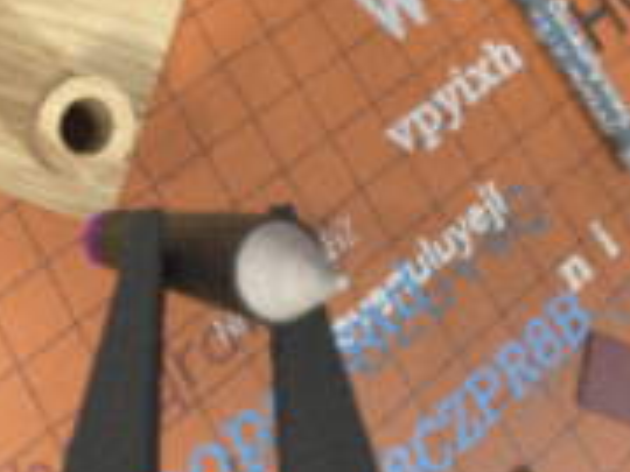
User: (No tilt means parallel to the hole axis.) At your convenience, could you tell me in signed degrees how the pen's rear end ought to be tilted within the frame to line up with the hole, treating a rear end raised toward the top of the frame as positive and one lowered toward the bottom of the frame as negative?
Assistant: -2.2°
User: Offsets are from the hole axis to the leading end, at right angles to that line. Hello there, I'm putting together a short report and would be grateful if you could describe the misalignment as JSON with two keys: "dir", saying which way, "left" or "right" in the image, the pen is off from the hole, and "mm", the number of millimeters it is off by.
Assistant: {"dir": "right", "mm": 3.7}
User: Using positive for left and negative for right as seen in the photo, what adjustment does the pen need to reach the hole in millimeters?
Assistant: +3.7 mm
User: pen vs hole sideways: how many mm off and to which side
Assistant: 3.7 mm, right
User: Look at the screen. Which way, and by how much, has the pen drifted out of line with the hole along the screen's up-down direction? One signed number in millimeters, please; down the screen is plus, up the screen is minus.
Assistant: +18.9 mm
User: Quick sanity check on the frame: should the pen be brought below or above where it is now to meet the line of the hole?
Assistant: Above
